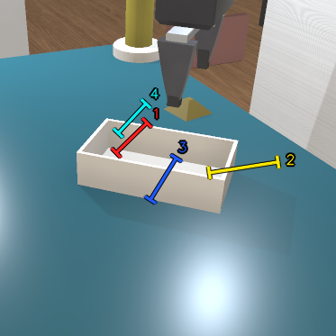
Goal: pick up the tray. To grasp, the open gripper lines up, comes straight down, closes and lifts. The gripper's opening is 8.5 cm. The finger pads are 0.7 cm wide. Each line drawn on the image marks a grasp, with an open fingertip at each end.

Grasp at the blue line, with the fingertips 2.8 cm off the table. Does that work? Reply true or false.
true
